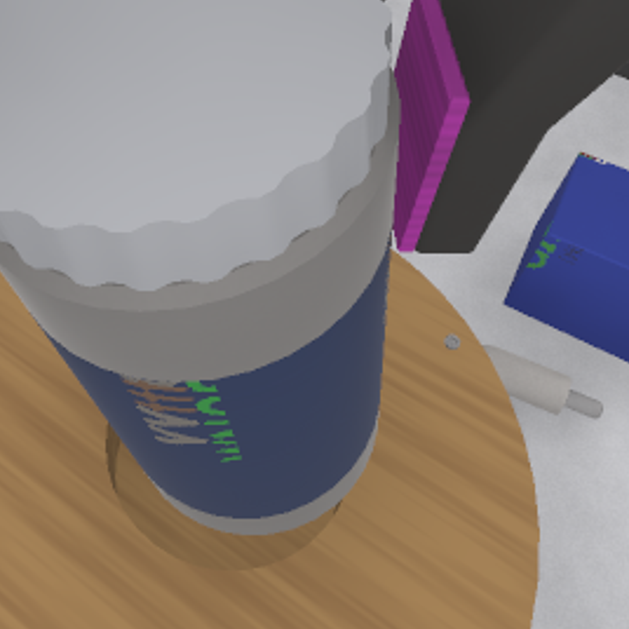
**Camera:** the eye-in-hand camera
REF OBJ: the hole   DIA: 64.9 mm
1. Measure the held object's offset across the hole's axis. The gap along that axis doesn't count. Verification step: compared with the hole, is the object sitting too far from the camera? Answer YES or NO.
YES

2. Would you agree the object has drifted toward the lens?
No

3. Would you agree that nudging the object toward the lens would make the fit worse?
No

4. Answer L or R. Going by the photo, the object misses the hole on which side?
R

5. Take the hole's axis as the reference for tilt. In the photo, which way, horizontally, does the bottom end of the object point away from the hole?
Right

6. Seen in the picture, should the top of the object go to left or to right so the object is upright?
right

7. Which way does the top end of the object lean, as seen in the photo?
Left
